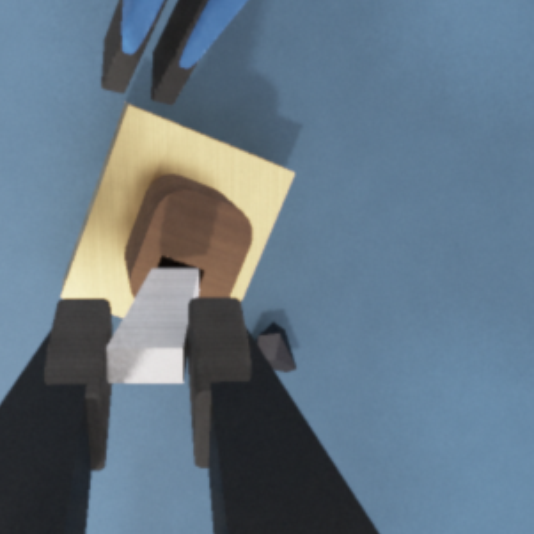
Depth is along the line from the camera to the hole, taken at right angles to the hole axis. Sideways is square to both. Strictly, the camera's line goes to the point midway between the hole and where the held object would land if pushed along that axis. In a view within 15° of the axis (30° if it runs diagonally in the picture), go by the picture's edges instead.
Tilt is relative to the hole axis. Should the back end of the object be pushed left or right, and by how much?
Right, 7°
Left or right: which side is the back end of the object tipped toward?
Left
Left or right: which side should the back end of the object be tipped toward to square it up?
Right
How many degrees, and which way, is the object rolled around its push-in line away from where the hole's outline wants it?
22° counterclockwise.
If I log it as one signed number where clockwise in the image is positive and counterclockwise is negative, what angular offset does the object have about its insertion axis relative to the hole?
-22°
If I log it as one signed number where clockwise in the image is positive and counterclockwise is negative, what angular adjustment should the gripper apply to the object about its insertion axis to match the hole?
22°
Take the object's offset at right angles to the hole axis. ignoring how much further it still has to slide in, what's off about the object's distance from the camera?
it's too close
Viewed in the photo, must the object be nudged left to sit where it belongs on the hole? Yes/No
No
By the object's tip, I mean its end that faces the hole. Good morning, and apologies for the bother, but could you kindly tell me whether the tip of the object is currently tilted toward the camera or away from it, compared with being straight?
Away
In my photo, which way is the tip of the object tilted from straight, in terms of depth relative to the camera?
Away from the camera
